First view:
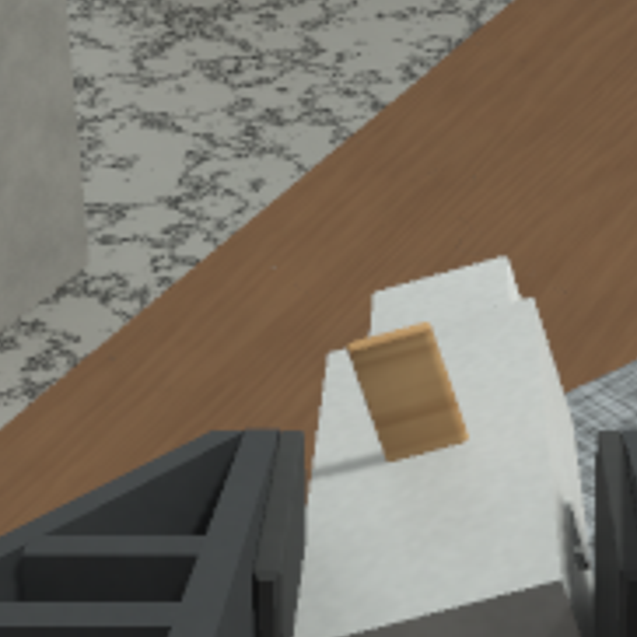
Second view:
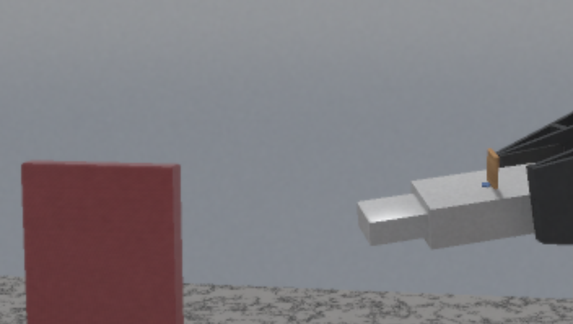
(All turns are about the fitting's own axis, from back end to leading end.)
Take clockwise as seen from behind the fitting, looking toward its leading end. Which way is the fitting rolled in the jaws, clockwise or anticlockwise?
Anticlockwise

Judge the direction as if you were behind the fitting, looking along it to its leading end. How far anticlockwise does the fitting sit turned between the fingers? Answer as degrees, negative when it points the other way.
17
